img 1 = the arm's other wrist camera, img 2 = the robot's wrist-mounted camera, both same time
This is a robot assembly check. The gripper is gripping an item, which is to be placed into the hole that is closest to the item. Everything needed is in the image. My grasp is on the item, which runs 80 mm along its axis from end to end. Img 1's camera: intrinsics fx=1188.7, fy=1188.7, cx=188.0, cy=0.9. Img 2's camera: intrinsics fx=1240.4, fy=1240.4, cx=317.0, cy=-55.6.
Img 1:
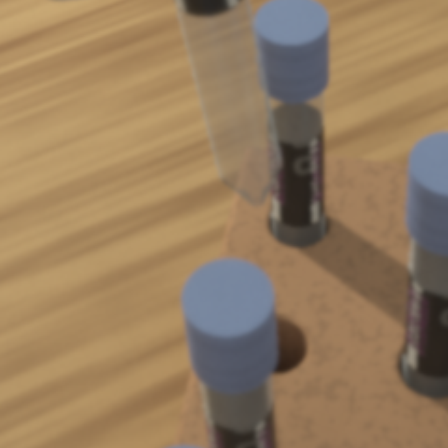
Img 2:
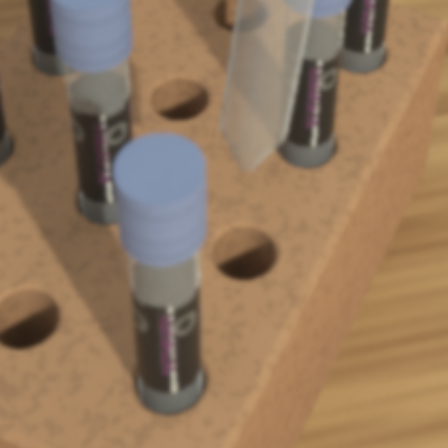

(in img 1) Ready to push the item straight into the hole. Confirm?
No. Swing the item's rear end 6° to the right, pivoting on its bottom. Move the item 1.3 mm to the right and 5.6 mm nearer to the camera. Then push it straight in.
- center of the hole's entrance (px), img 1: [275, 343]
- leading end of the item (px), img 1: [257, 200]
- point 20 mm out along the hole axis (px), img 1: [270, 262]
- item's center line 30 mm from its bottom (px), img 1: [223, 49]
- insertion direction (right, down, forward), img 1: [0.08, 0.75, 0.65]
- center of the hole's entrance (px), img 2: [244, 250]
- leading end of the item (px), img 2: [246, 165]
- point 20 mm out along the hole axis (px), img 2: [246, 164]
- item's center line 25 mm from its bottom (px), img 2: [270, 30]
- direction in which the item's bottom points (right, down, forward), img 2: [-0.15, 0.76, 0.63]
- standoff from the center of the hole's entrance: 26.7 mm
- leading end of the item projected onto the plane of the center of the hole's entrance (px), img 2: [244, 283]
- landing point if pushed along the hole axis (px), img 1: [265, 312]
